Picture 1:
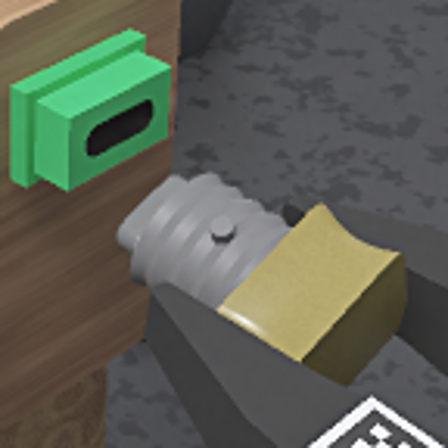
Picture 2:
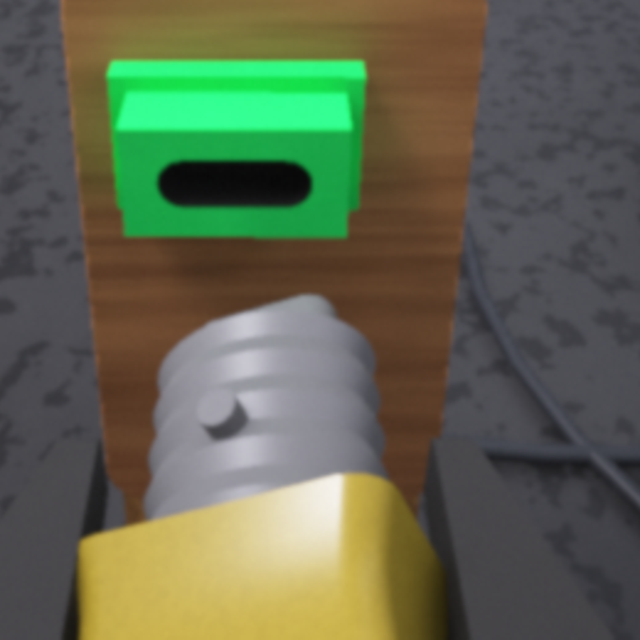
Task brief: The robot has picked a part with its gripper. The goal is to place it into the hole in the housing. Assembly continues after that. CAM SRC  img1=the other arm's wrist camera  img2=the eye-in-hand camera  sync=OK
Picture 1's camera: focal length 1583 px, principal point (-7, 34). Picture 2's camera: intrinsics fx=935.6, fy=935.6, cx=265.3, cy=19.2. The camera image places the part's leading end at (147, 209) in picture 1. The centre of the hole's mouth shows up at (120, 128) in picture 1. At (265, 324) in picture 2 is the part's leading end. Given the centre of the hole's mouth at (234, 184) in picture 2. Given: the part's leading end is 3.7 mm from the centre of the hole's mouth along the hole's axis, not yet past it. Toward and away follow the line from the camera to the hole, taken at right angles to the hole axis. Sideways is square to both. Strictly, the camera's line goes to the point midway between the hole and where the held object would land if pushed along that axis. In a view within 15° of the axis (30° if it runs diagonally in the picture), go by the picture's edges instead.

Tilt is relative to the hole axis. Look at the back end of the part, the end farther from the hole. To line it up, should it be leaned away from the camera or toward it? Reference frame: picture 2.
Toward it
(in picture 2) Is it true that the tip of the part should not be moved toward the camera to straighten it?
Yes
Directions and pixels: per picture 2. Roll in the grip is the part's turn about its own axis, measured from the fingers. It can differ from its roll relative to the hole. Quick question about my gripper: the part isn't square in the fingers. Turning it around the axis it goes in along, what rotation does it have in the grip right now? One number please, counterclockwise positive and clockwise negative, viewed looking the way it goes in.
23°
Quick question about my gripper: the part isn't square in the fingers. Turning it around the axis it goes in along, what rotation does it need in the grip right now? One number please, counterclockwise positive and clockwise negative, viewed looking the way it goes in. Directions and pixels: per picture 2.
-23°
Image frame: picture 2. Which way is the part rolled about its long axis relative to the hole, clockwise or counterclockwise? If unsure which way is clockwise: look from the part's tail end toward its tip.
Counterclockwise
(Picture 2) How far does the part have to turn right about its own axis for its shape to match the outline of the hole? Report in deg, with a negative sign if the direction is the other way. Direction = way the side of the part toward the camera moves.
23
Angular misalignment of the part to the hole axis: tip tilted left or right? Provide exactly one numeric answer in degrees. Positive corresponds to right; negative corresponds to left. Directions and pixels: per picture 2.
-1
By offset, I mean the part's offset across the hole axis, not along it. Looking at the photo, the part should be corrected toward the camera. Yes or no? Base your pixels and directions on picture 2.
Yes
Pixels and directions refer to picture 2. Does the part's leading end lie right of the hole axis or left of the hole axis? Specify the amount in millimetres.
Right, 3.8 mm
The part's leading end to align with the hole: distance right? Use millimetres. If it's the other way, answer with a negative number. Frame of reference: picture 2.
-3.8
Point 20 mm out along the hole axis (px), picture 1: (216, 177)
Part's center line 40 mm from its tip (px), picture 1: (343, 342)
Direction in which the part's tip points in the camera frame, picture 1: [-0.68, -0.44, 0.58]
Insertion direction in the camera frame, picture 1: [-0.68, -0.34, 0.64]
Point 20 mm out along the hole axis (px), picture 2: (226, 320)
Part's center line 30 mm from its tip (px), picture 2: (265, 622)
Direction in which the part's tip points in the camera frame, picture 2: [0.00, -0.52, 0.85]
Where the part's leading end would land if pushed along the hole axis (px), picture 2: (266, 300)
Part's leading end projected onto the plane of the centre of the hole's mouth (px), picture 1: (130, 199)
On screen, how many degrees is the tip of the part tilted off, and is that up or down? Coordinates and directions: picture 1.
5°, up
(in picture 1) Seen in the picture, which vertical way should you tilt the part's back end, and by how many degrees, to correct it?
Up, 5°
